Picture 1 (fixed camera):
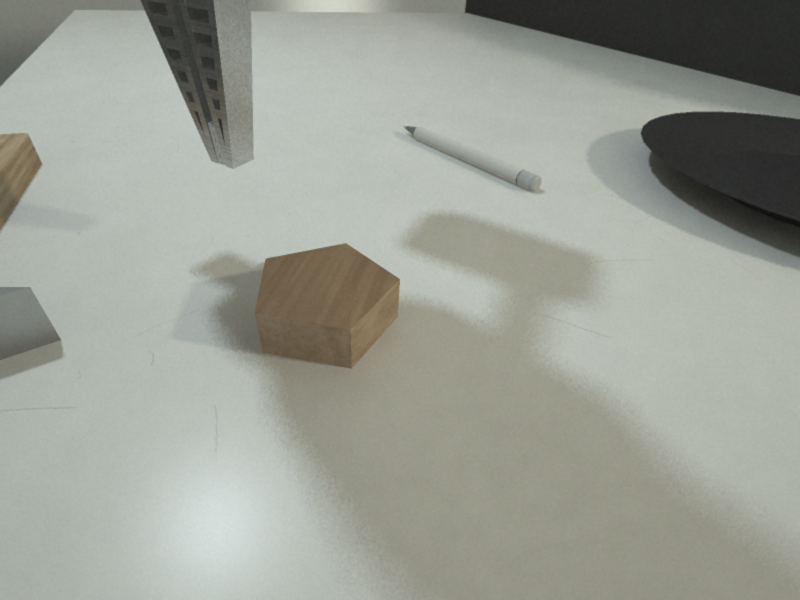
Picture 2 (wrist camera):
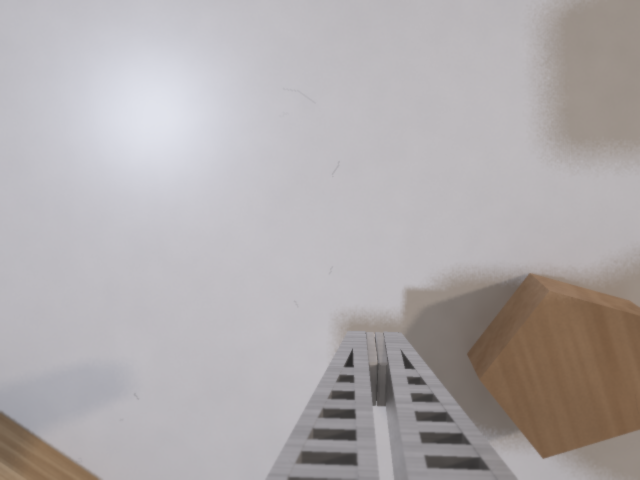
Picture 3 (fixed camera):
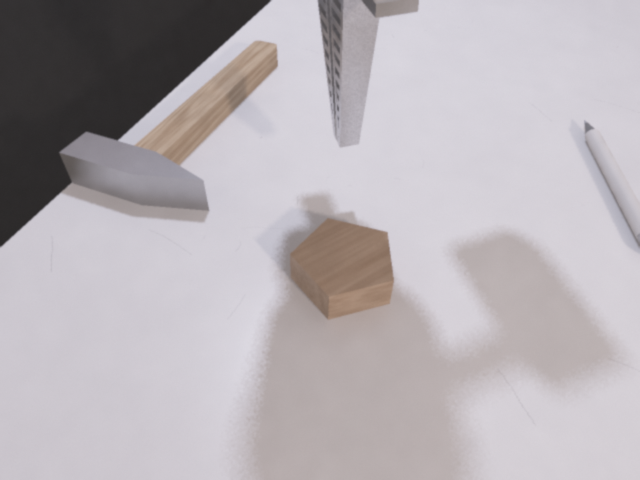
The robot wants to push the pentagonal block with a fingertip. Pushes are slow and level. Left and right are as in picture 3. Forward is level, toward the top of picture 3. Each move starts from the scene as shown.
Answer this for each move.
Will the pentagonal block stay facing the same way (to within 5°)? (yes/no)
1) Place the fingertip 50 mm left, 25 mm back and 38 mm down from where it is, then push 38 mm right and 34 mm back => yes
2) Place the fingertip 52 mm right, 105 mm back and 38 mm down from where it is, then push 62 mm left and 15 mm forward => no
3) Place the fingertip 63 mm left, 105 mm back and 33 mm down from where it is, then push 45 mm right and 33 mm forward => no
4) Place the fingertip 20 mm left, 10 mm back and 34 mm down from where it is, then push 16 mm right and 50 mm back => yes
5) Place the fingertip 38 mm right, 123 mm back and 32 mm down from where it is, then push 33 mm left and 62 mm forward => no
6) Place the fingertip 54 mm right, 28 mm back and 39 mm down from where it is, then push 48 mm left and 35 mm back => yes
